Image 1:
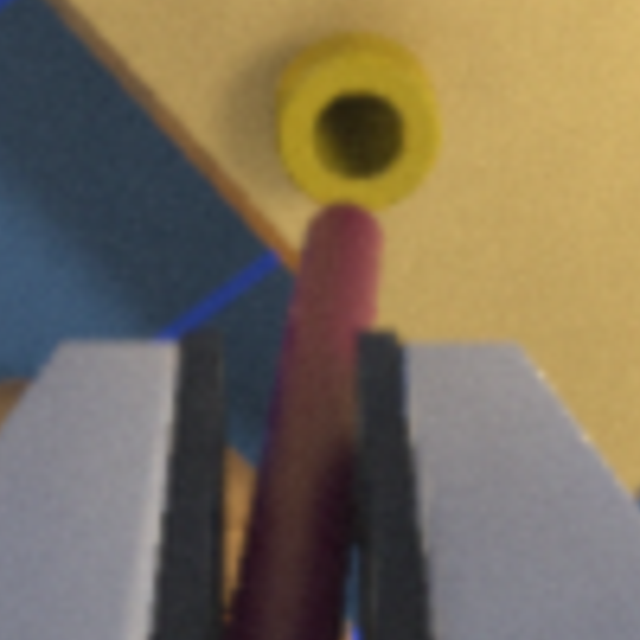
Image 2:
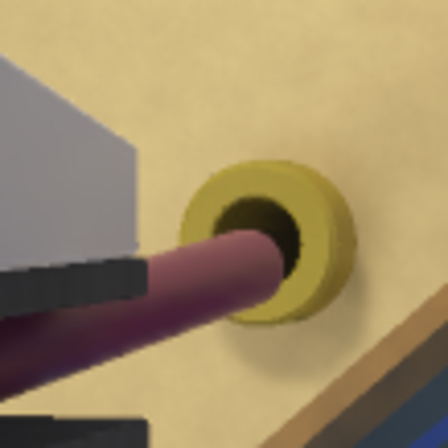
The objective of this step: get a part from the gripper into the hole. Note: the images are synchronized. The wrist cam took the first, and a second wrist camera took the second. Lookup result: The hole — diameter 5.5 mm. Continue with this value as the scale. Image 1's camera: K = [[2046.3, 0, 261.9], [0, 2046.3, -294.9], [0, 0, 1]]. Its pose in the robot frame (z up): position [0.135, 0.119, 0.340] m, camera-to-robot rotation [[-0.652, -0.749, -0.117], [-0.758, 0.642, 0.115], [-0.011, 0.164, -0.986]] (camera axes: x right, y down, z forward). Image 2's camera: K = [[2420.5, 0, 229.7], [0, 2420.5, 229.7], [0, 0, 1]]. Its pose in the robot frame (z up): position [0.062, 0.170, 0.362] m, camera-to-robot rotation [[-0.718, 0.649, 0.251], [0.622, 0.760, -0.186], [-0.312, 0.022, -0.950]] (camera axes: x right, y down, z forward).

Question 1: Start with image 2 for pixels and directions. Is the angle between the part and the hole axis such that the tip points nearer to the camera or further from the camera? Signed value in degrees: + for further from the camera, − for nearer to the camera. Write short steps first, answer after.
If it were straight, the part would be seen about 18° from end-on
It's seen about 22° from end-on
Its back end leans 22 - 18 = 4° further from the camera, so its tip points nearer to the camera
=> -4
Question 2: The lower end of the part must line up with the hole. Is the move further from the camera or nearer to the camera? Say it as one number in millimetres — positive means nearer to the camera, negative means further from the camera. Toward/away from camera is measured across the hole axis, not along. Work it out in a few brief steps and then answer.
Image 2: tip at [247, 268], hole at [255, 244]
Image 1: tip at [344, 239], hole at [357, 136]
Let g be the gap along the axis, d the offset away from image 2's camera, and s the offset downward in image 2
s ≈ 1.3 mm
In image 2 it looks 0.6 mm out along the axis: 0.3 g + 0.95 d - 0.01 s = 0.6
In image 1 it looks 5.4 mm out along the axis: 0.36 g - 0.93 d + 0.01 s = 5.4
Solving: g = 9.2 mm, d = -2.2 mm
=> -2.2
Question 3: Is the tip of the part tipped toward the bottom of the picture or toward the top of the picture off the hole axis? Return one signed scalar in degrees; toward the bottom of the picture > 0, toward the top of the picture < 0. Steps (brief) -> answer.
Tip at [247, 268]
20 mm back along its center line: [96, 318]
If it were straight, that would be at [119, 283]
The difference has a component of 32.0 px toward the bottom of the picture
At about 20.91 px/mm, that's 32.0 / 20.91 = 1.5 mm
Its back end leans asin(1.5 / 20) = 4° that way, so its tip points toward the top of the picture
=> -4
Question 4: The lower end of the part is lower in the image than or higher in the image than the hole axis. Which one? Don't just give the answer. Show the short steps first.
Tip at [247, 268], hole at [255, 244]
Gap along the axis ≈ 9.1 mm
Pushed straight in, it lands at [294, 262]
Its miss has a component of 22.1 px toward the bottom of the picture
Scale that way ≈ 16.86 px/mm
Offset = 22.1 / 16.86 = 1.3 mm
=> lower
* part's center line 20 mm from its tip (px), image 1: [320, 398]
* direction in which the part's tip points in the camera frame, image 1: [0.09, -0.10, 0.99]
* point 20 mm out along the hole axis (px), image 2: [138, 255]
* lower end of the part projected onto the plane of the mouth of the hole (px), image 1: [339, 175]
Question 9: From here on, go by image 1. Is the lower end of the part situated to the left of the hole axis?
yes
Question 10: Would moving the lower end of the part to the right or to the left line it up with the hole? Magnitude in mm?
1.3 mm right
